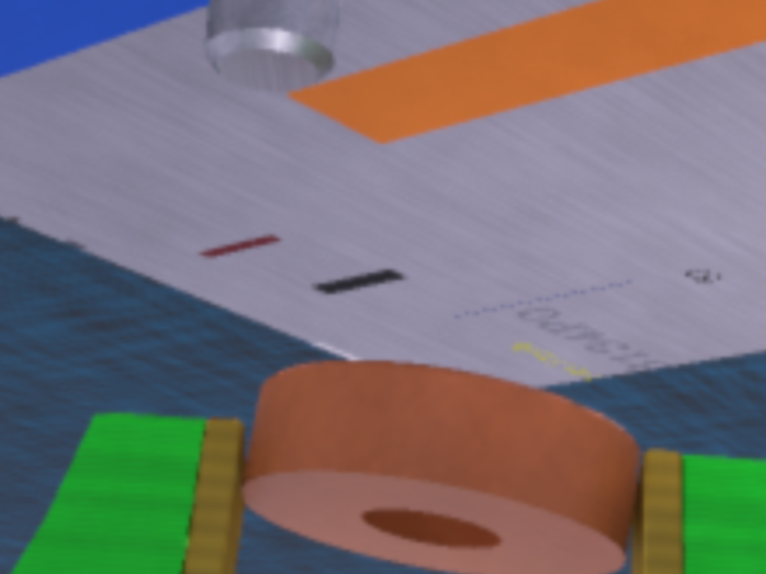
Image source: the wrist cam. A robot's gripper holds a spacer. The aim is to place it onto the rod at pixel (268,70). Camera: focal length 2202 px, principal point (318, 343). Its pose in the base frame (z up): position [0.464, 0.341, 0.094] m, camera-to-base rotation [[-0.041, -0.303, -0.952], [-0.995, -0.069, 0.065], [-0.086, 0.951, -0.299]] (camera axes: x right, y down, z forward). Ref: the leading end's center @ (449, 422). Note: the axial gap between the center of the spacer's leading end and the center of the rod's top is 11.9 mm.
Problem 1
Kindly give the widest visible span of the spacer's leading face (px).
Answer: 385 px

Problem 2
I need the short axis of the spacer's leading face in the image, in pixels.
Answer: 102 px

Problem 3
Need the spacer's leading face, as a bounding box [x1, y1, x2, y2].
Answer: [262, 358, 641, 479]

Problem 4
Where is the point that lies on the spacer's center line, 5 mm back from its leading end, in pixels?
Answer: (433, 517)

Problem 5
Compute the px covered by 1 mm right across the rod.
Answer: 21.7

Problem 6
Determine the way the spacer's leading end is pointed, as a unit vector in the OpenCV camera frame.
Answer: [0.19, -0.94, 0.29]

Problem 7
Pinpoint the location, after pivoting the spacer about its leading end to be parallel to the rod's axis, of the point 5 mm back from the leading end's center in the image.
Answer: (443, 518)

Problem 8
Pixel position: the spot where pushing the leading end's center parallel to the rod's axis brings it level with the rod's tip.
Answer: (465, 203)

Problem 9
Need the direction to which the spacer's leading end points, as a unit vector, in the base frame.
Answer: [0.00, -0.10, -0.99]

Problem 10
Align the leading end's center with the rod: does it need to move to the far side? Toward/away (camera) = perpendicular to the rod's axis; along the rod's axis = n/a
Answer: no

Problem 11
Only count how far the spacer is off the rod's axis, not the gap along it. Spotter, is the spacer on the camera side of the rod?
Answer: No

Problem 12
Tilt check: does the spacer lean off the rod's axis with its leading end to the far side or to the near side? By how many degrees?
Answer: near side, 1°

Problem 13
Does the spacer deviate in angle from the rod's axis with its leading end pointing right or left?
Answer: right

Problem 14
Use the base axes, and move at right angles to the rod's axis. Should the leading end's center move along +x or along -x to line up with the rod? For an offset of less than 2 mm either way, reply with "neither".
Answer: +x

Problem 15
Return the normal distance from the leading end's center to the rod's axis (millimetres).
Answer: 18 mm
